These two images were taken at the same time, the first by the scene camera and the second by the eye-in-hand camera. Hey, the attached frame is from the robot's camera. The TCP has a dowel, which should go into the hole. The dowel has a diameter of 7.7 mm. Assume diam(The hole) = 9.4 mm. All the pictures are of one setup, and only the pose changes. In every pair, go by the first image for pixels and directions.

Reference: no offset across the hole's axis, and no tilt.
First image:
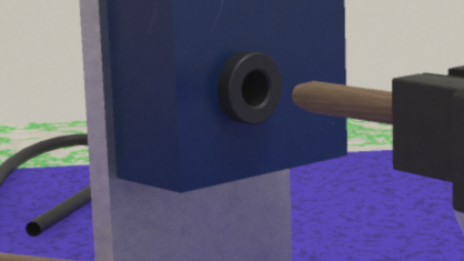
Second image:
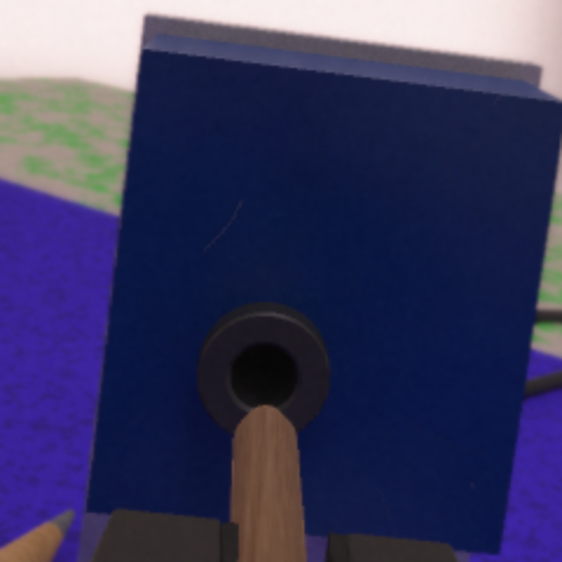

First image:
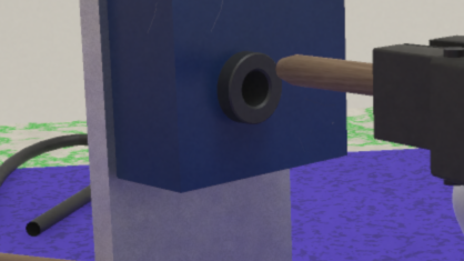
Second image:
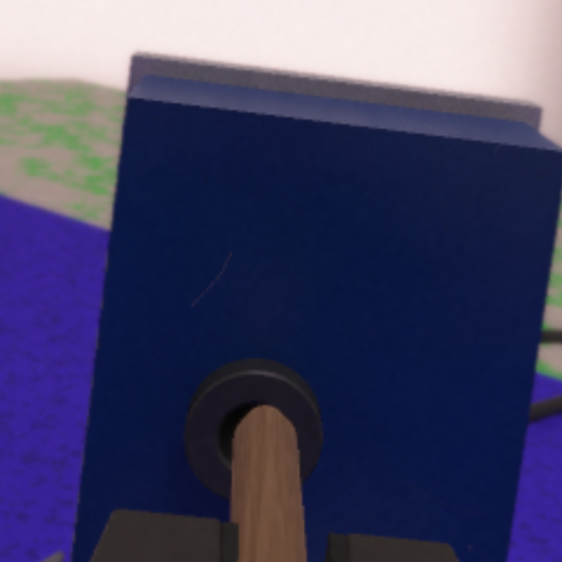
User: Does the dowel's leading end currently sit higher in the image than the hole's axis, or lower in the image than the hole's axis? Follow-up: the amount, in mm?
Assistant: 6 mm higher

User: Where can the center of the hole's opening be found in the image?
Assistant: [256, 88]

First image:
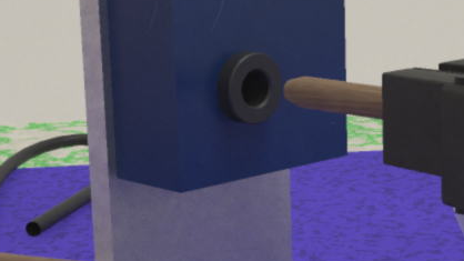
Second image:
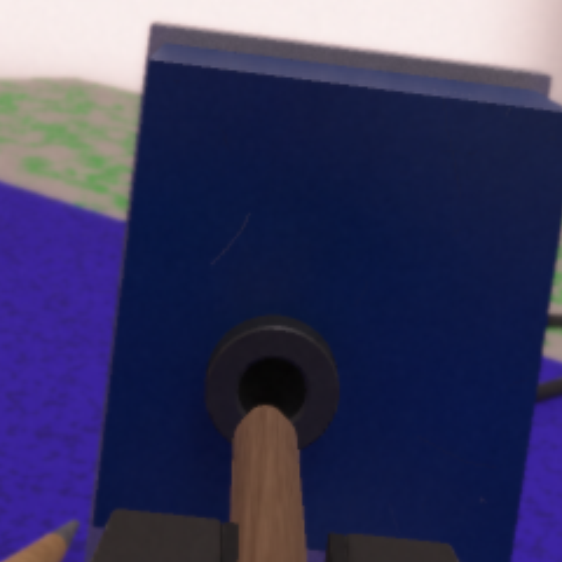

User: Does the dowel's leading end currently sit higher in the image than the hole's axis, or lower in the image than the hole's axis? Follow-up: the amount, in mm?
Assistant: 1 mm higher

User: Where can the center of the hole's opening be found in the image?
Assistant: [256, 88]

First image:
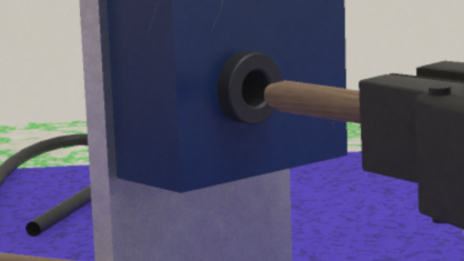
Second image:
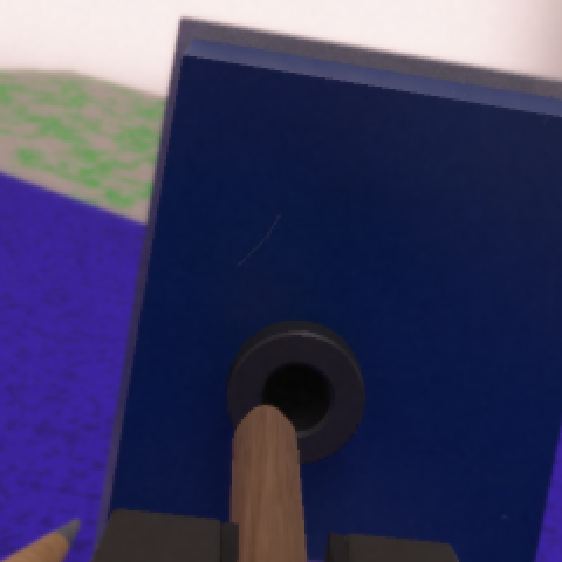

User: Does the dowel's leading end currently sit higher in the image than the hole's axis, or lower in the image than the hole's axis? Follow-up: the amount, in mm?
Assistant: 1 mm lower

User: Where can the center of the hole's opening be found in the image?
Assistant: [256, 88]

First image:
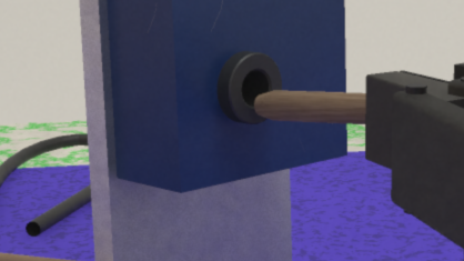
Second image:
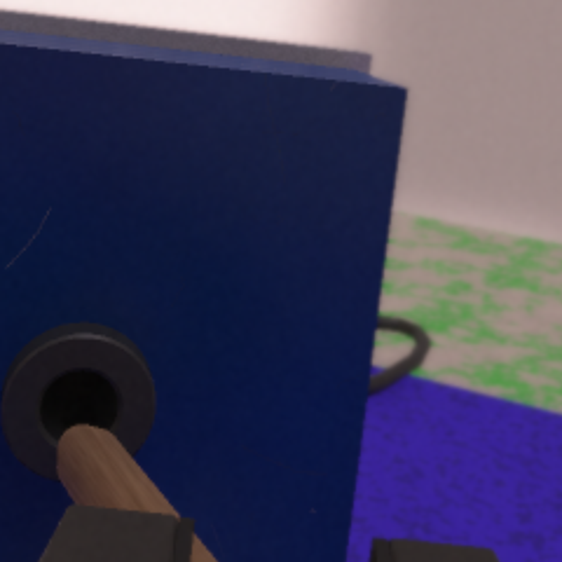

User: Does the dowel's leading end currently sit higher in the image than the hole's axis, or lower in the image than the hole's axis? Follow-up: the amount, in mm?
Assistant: 4 mm lower

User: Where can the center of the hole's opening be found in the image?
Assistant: [256, 88]

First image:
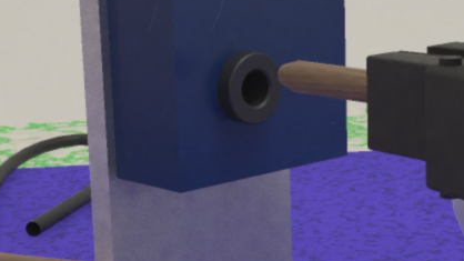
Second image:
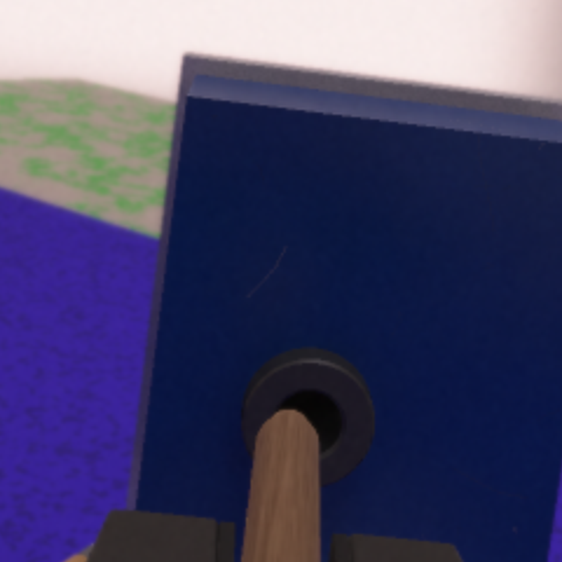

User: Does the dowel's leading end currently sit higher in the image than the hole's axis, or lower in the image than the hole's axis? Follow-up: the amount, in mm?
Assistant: 5 mm higher

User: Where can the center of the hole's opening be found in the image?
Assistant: [256, 88]
